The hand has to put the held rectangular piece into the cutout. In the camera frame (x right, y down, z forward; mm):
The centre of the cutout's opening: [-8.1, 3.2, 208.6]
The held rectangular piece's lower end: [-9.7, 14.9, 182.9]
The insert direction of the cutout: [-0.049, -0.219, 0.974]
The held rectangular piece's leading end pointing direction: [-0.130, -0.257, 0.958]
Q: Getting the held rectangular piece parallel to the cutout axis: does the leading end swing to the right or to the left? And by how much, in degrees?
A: 5 deg right
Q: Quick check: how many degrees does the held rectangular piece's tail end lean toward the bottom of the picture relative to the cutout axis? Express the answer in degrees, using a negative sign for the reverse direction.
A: 2
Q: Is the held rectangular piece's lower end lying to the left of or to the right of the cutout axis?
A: left
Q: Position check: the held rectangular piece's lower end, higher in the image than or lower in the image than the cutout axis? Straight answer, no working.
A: lower
